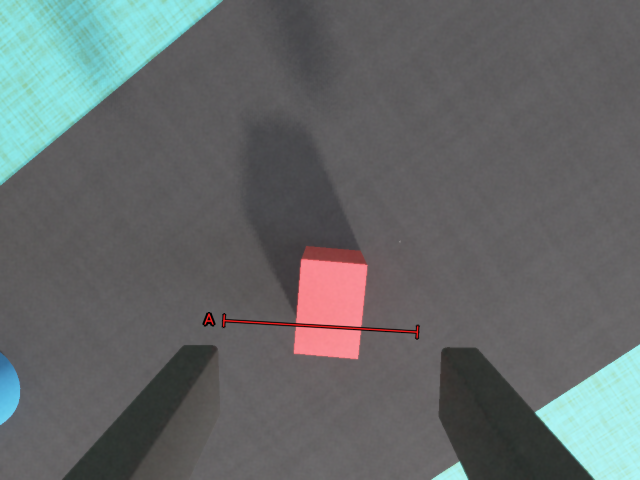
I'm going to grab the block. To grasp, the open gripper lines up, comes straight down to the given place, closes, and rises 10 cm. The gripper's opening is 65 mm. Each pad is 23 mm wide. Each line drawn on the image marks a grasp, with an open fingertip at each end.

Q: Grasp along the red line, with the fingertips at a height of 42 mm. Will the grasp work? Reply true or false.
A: false

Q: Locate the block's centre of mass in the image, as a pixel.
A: (330, 297)
